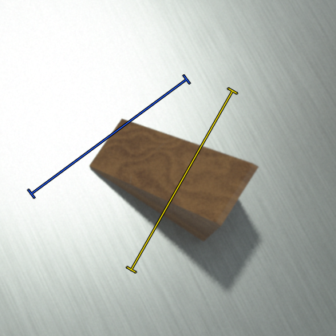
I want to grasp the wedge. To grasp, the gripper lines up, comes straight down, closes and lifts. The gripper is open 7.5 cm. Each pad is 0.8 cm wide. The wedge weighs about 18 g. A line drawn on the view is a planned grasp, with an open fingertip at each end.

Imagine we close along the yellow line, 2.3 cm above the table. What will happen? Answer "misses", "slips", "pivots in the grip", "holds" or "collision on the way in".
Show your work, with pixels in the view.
Open fingertips: [131, 269] and [232, 90]
Way in: clear.
The fingers overlap it by 1.2 cm from their tips.
Width at the pads: 2.3 cm
Once gripped, the pads press on it head-on.
Weight: about 18 g
Center of mass: [182, 182], 0.0 cm horizontally from the middle of where it's gripped
The pads can hold that.
Answer: holds
